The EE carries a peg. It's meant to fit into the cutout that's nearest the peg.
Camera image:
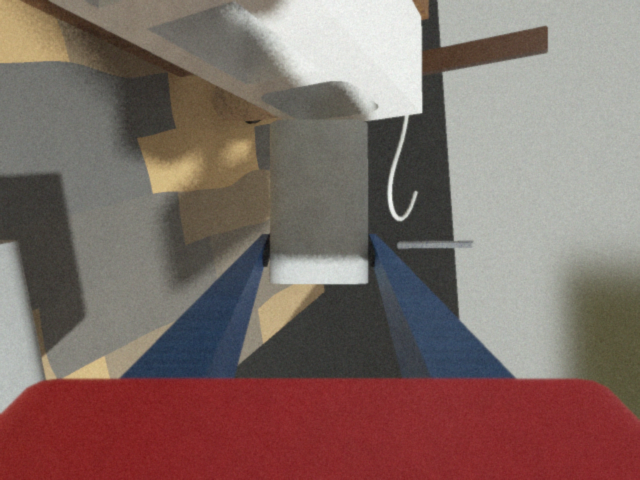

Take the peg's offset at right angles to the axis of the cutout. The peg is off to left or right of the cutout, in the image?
Left

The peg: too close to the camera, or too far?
Too far

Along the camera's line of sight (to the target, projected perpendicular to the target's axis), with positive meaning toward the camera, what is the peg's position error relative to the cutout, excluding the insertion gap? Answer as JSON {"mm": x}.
{"mm": -4.3}
